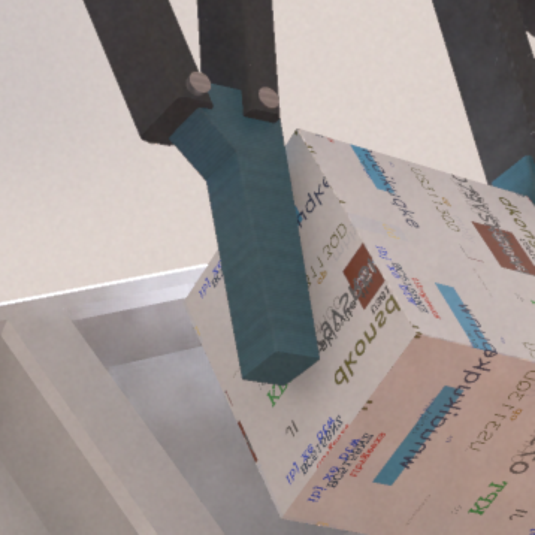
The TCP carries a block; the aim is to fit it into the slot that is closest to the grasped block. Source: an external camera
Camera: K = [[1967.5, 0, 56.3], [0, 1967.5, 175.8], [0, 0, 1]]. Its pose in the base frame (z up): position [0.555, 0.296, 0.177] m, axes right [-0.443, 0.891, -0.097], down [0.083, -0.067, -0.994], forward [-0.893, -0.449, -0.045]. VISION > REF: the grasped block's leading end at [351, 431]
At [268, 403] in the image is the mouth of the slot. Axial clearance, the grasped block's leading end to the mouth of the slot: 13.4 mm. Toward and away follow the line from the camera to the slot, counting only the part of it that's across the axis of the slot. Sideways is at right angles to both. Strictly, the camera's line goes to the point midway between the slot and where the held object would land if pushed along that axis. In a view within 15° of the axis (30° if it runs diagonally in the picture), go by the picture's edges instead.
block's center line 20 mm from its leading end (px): [405, 356]
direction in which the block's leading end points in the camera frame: [-0.45, 0.77, 0.46]
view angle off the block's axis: 61°
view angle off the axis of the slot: 53°
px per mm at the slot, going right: 5.0
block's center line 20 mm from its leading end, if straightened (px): [403, 364]
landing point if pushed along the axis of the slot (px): [317, 474]
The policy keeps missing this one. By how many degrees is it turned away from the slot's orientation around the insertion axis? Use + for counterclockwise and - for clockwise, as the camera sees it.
-23°
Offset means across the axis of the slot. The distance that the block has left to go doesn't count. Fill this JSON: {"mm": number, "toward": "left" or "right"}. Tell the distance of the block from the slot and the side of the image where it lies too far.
{"mm": 16.1, "toward": "right"}
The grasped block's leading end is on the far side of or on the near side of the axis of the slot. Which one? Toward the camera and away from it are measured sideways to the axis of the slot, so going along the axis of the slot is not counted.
near side
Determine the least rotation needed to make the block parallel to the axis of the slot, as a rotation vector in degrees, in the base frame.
[-2, 6, -5]
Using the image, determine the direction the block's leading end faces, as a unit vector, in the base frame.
[-0.15, -0.66, -0.74]
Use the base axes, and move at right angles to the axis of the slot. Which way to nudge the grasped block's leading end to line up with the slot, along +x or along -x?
-x
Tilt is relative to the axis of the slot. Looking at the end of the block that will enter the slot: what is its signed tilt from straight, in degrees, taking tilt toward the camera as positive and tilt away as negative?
8°
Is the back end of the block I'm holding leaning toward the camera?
No.
